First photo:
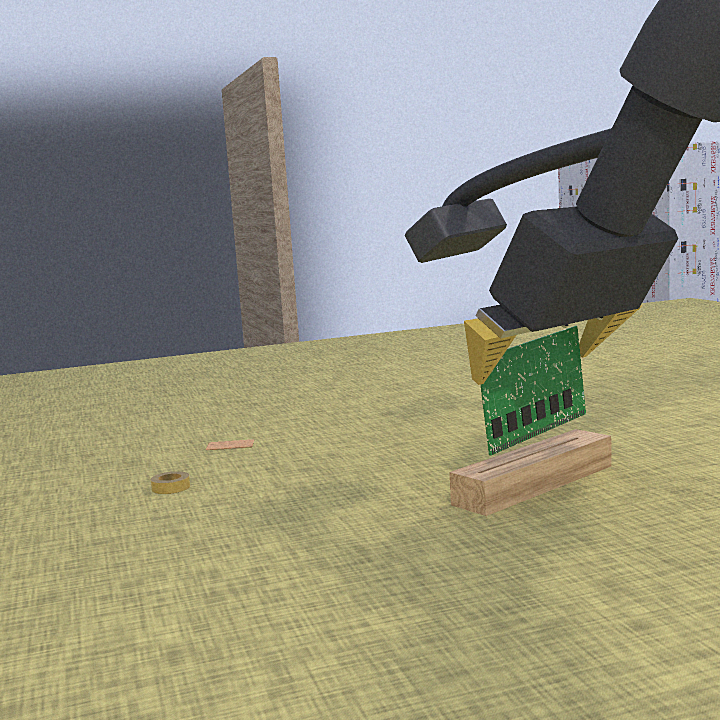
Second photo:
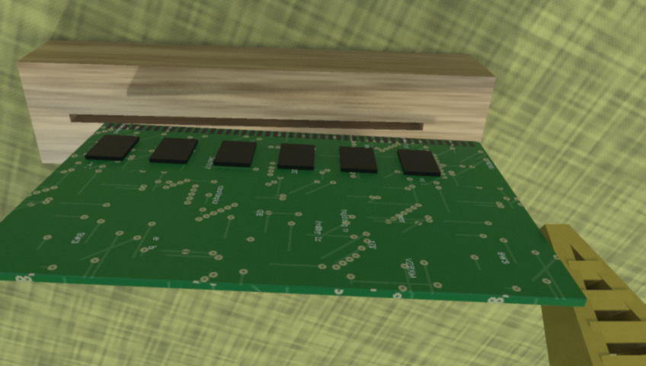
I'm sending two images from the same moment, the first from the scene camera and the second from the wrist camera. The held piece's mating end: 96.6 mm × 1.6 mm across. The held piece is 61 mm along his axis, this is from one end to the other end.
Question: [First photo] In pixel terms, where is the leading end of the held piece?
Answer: [539, 433]
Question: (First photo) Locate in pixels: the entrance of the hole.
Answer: [531, 454]
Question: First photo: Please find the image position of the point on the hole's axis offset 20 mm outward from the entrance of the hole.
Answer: [530, 424]
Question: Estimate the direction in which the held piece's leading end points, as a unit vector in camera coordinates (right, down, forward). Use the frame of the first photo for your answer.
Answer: [0.14, 0.97, 0.19]
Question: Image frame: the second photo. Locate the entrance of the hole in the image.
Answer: [251, 122]
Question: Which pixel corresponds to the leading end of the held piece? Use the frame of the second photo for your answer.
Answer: [292, 134]
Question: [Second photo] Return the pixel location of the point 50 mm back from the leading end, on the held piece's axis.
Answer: [277, 246]
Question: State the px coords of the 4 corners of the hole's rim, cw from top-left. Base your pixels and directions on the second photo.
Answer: [75, 114], [418, 122], [416, 130], [77, 122]
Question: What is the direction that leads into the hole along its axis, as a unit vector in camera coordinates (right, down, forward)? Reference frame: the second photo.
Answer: [-0.06, -0.51, 0.86]
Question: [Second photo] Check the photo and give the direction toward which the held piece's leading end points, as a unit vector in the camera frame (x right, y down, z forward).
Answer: [0.01, -0.47, 0.88]
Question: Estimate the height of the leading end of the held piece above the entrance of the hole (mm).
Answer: 10.9 mm
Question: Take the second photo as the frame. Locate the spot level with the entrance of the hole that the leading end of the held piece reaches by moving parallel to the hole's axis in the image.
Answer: [292, 118]
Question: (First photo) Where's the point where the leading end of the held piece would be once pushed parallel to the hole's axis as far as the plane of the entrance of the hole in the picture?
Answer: [540, 450]
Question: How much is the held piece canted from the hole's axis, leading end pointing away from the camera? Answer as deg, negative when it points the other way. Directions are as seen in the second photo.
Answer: 2
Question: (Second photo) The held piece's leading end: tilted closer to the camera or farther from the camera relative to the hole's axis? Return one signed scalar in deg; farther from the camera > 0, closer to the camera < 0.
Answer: 2
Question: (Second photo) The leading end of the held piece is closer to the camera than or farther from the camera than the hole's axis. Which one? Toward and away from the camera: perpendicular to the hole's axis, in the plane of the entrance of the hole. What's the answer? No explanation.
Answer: Closer
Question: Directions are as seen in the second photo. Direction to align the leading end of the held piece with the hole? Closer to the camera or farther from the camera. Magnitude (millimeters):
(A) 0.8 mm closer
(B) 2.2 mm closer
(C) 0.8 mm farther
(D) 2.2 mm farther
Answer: D
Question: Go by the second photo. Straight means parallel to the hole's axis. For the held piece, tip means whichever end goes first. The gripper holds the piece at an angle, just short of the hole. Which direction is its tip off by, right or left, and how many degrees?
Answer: Right, 4 degrees
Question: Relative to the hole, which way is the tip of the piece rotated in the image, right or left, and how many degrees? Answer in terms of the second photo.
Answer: Right, 4 degrees
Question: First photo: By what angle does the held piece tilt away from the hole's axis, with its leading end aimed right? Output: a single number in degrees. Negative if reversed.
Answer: 4
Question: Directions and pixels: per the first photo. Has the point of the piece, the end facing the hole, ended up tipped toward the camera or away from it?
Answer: Away from it
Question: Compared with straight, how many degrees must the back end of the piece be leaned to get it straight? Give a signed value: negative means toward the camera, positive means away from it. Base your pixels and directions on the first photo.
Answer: +2°
